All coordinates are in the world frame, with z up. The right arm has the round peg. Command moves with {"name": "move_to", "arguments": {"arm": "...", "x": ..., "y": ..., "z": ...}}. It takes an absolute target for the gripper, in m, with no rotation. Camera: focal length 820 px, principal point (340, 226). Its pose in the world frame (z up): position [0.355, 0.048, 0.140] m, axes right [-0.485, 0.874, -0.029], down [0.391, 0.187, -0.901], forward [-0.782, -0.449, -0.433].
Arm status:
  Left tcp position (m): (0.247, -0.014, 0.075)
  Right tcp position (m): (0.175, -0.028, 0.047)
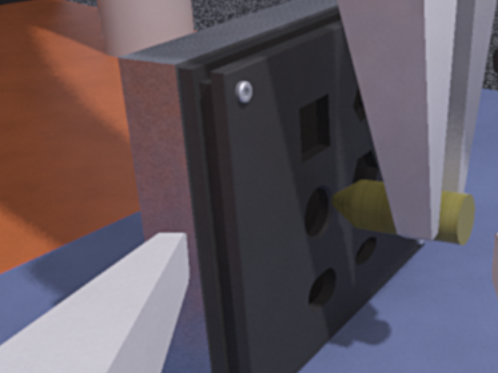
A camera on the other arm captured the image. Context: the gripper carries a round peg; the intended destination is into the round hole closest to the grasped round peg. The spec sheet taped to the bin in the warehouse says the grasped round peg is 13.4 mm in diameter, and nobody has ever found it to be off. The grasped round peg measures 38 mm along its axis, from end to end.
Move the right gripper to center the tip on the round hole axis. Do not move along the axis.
{"name": "move_to", "arguments": {"arm": "right", "x": 0.177, "y": -0.028, "z": 0.043}}

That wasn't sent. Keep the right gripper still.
{"name": "move_to", "arguments": {"arm": "right", "x": 0.175, "y": -0.028, "z": 0.047}}
